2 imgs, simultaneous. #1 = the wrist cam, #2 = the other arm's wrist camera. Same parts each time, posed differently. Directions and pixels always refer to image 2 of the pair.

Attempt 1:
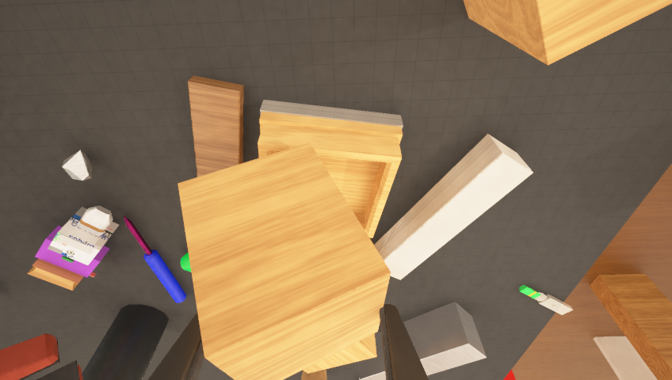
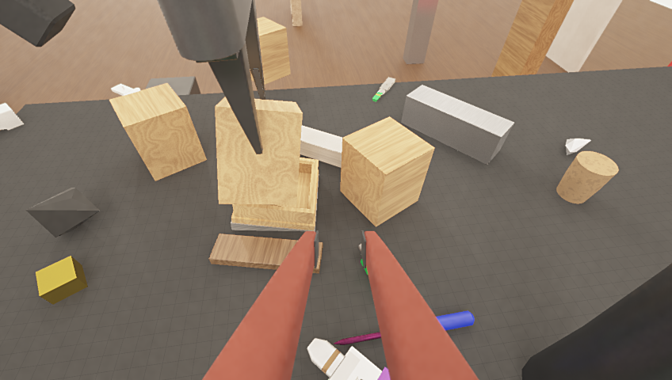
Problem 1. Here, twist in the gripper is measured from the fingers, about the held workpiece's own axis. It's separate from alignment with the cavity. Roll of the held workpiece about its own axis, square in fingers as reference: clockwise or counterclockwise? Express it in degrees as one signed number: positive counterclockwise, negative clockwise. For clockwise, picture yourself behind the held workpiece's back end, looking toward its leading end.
1
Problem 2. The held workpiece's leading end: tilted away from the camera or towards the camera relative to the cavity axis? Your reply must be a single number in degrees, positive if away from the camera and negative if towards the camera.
-25
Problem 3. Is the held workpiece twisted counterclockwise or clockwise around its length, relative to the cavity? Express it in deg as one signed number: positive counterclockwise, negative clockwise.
9
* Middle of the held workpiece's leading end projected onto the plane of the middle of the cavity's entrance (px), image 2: (260, 204)
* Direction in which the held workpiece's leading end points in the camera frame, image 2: [-0.11, 0.92, 0.37]

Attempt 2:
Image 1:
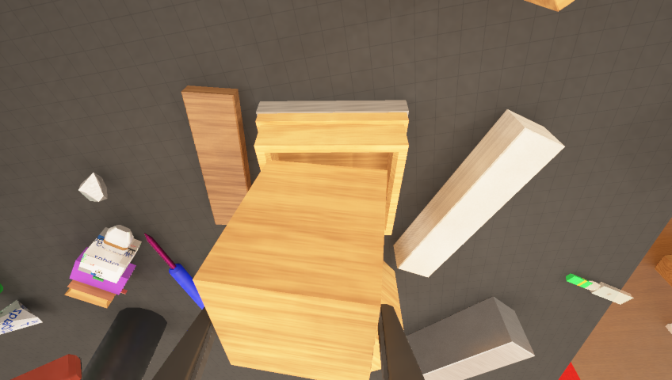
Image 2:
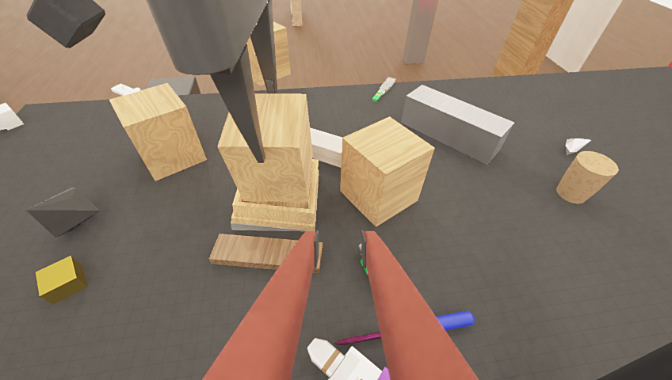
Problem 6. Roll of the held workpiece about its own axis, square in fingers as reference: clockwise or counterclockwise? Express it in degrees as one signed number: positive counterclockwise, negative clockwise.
-1
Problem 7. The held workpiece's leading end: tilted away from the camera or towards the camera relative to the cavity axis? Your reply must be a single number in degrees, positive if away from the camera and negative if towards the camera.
7
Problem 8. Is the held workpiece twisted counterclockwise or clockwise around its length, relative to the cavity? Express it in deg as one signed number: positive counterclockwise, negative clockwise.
0
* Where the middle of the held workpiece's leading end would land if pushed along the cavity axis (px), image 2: (279, 182)
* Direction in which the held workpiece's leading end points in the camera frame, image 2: [0.02, 0.57, 0.82]
